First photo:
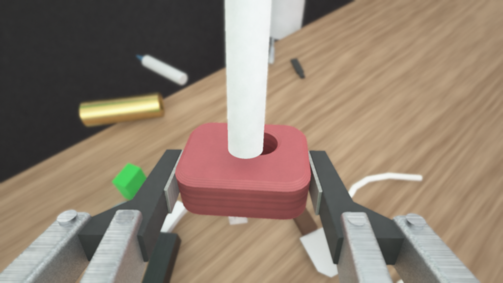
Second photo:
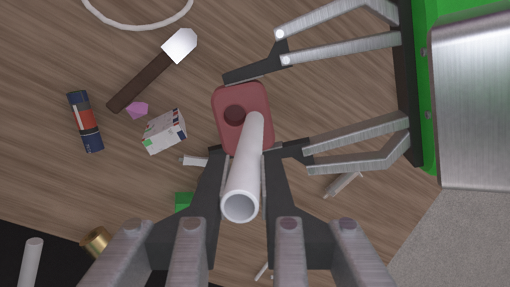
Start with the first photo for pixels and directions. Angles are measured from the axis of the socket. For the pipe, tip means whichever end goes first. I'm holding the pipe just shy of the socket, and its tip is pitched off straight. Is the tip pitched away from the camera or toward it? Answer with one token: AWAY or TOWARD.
TOWARD
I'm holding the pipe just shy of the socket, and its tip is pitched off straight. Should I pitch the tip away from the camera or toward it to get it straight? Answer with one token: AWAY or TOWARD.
AWAY
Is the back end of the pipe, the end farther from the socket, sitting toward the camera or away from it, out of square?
Away from it
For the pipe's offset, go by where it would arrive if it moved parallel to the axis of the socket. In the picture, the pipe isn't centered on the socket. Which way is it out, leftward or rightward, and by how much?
Leftward, 4.7 mm
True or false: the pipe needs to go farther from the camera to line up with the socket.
True
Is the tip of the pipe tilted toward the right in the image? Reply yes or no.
no
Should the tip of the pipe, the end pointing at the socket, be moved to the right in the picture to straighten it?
Yes
